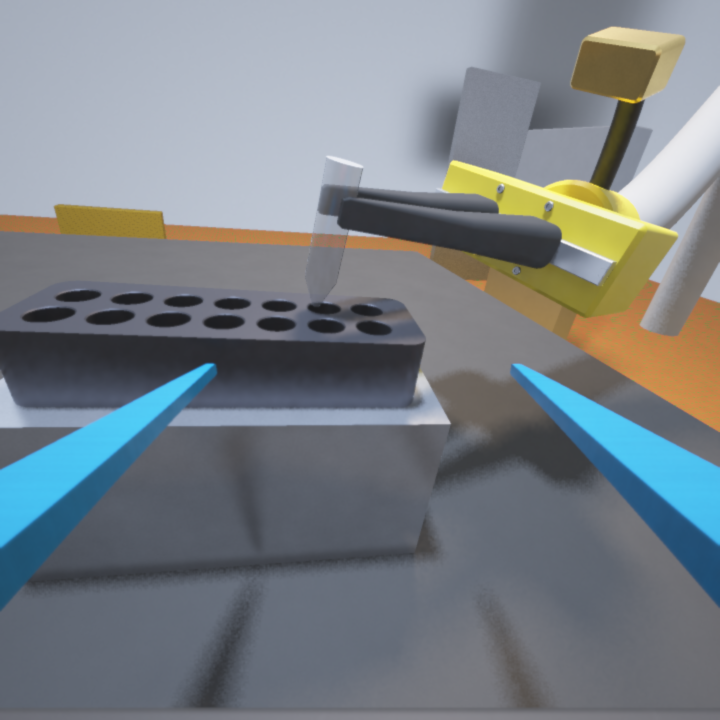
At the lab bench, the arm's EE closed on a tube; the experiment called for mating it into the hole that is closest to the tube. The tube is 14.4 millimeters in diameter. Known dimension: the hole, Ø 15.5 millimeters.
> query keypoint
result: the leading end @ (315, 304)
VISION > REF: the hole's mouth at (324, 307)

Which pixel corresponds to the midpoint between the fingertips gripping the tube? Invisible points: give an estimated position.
(329, 205)
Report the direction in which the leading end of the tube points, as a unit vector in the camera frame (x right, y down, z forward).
[-0.25, 0.81, 0.52]
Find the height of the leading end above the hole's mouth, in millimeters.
1
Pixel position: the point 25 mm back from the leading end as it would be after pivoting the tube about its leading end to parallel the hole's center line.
(318, 250)
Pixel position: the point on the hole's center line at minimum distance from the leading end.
(324, 304)
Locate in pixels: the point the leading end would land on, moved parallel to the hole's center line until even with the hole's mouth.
(315, 307)
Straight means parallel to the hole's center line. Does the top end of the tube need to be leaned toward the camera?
No
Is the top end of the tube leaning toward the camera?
Yes
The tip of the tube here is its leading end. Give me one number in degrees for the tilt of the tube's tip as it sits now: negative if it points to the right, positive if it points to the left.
+8°
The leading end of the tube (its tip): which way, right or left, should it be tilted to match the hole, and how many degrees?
Right, 8°
